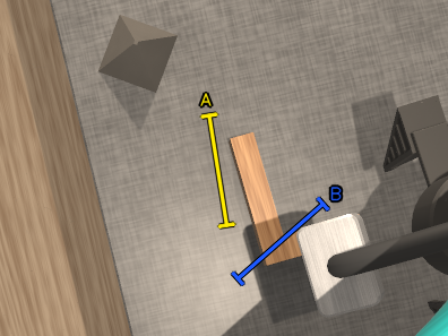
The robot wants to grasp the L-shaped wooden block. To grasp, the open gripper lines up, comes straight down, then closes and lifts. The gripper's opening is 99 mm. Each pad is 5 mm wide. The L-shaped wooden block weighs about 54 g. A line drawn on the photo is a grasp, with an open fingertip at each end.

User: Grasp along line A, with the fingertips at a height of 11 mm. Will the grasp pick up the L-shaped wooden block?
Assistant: No.
